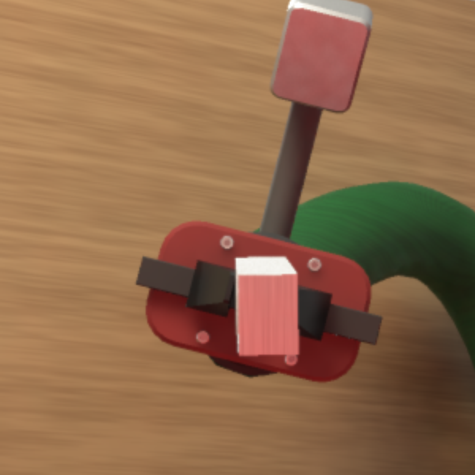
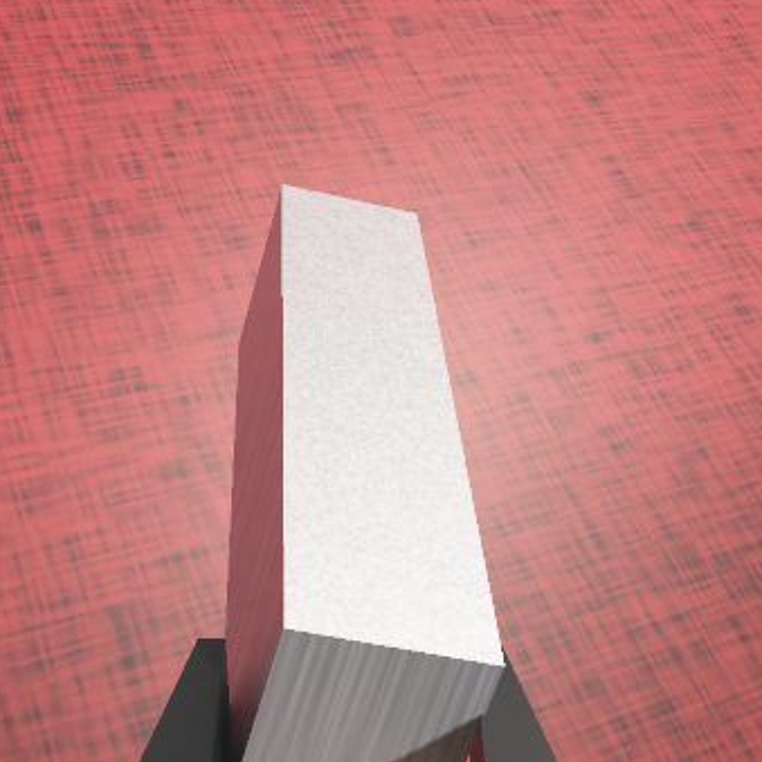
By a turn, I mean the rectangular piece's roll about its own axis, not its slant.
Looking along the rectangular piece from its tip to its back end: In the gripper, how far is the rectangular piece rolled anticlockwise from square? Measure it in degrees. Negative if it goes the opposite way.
15
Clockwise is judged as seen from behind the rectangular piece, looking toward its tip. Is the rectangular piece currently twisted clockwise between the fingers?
Yes
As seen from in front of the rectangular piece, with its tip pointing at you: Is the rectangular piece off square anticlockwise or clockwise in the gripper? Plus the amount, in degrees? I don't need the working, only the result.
15° anticlockwise
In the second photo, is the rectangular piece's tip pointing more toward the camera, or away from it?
Away
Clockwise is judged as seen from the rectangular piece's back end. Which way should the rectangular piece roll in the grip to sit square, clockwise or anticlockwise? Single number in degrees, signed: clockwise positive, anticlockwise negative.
-15
